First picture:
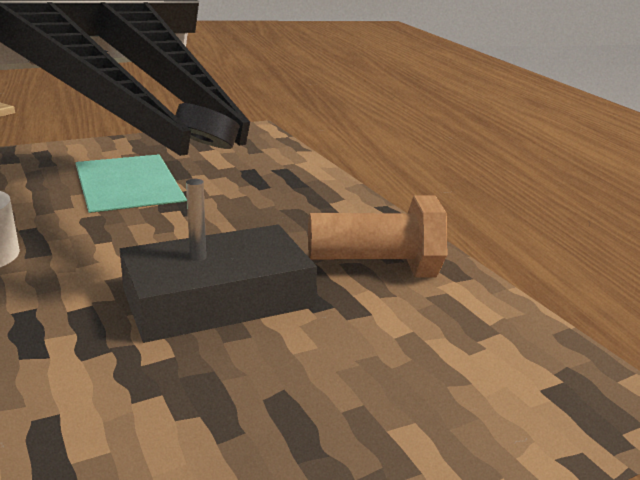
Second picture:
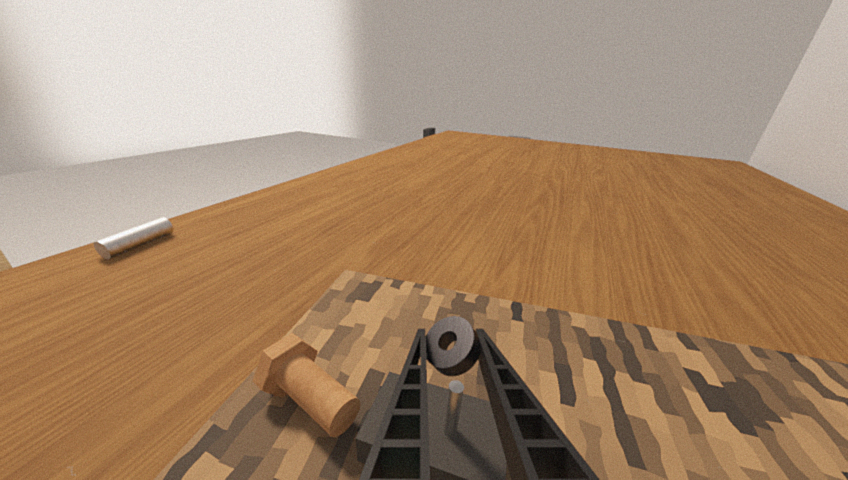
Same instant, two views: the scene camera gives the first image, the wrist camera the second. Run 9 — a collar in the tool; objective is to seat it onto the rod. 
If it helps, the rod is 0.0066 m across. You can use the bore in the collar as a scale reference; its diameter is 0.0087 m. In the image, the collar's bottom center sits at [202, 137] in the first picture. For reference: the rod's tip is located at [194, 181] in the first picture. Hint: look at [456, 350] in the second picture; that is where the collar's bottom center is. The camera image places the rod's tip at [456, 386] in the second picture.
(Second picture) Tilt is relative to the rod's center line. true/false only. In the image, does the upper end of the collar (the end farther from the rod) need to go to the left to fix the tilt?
false
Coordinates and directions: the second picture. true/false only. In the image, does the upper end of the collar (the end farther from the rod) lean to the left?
true
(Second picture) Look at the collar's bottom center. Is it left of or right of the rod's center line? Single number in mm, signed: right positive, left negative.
-2
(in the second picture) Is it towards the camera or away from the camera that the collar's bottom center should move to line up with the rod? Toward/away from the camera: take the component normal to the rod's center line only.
towards
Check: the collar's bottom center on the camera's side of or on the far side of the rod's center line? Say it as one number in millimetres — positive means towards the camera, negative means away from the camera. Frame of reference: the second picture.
-3
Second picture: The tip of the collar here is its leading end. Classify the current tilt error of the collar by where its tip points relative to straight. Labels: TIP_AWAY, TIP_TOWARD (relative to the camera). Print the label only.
TIP_AWAY
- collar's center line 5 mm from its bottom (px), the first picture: [206, 124]
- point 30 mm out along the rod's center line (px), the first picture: [191, 102]
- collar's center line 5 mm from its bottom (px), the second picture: [451, 344]
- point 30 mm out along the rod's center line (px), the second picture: [463, 335]
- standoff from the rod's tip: 18 mm
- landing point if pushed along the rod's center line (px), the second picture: [452, 379]
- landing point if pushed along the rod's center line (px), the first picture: [203, 184]
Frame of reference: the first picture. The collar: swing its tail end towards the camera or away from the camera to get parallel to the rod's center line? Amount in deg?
28 deg towards
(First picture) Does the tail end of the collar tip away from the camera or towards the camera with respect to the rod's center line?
away
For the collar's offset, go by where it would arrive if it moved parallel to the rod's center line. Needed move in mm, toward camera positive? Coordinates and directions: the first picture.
-2 mm
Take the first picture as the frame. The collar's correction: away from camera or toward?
Away from the camera.
